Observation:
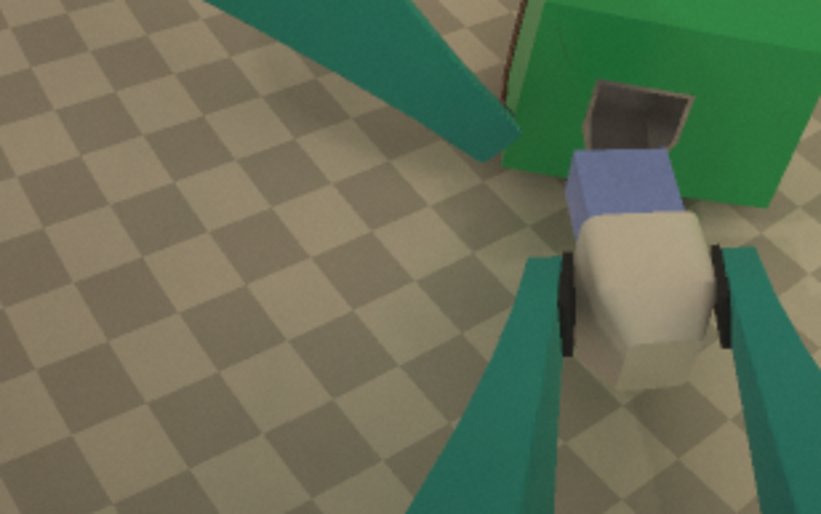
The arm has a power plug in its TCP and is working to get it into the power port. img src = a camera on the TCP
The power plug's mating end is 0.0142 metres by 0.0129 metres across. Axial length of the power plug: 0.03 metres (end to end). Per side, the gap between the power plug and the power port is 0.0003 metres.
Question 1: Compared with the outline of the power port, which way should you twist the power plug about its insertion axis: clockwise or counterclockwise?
Twist it clockwise.
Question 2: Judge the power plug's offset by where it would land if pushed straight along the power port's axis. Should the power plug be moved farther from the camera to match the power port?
Yes
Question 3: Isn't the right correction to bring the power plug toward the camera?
No
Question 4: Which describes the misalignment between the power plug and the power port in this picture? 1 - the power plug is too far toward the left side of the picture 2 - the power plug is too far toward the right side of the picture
1
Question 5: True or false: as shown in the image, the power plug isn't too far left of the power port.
False
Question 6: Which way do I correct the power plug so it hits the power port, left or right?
right
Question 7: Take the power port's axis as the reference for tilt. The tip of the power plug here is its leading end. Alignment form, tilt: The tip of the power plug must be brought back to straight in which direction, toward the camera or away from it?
The tip must be brought back 6° away from the camera.
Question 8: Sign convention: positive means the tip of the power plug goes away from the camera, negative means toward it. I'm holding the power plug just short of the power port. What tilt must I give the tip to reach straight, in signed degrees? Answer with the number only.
6
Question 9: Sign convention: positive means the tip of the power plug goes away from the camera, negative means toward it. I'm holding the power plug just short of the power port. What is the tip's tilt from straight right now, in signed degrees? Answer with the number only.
-6
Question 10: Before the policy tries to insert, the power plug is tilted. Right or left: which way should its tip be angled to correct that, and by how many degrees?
Right, 10 degrees
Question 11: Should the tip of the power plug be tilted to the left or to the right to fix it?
The tip should be tilted to the right.
